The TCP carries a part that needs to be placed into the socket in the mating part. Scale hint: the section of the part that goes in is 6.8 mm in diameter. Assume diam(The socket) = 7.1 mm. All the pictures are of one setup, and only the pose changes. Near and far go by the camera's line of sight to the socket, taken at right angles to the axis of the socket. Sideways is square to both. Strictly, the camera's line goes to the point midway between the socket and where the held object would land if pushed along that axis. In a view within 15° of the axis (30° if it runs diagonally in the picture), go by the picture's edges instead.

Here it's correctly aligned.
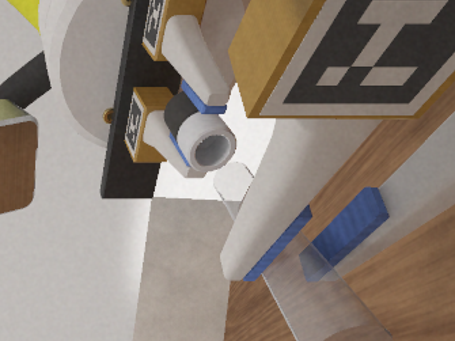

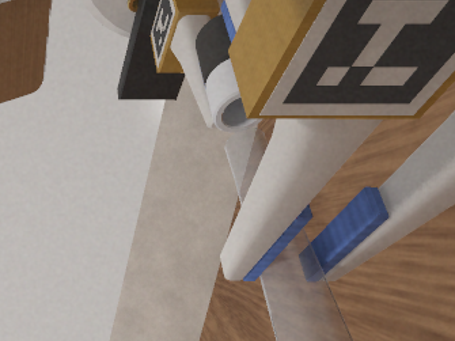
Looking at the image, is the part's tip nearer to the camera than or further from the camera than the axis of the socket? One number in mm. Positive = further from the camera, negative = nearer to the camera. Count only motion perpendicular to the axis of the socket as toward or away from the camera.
1

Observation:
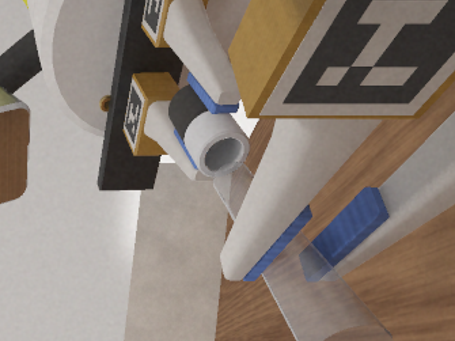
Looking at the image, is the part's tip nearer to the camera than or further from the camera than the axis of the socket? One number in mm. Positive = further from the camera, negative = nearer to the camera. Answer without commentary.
3

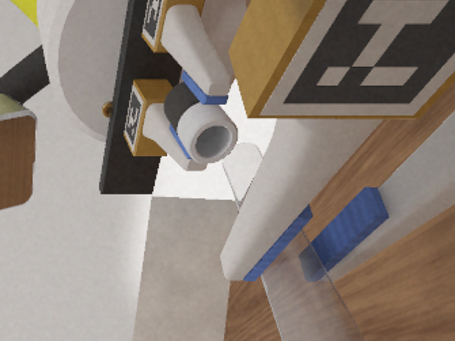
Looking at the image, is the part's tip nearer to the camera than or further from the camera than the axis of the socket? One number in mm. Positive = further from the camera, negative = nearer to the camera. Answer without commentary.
-1

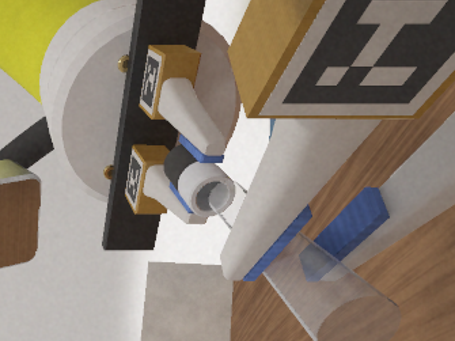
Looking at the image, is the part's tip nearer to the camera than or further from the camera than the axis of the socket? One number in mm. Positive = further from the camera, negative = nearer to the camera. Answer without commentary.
-4

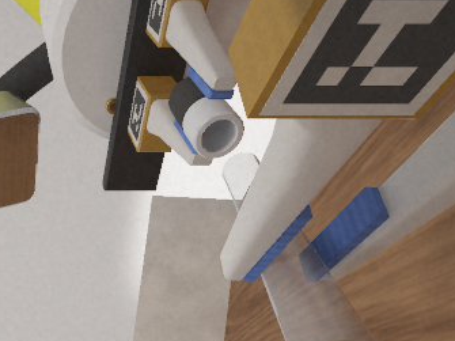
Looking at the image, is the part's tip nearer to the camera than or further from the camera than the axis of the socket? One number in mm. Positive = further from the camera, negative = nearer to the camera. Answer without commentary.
1

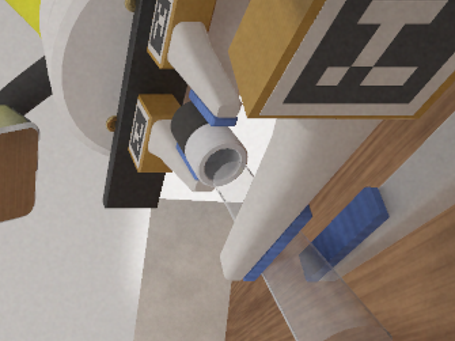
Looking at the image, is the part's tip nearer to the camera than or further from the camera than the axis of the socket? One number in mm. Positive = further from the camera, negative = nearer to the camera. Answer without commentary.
0

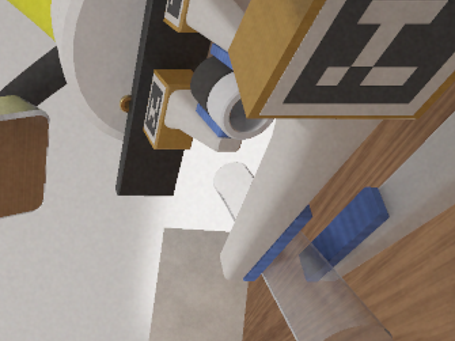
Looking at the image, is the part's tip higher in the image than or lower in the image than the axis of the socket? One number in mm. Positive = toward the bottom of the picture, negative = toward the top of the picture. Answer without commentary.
12
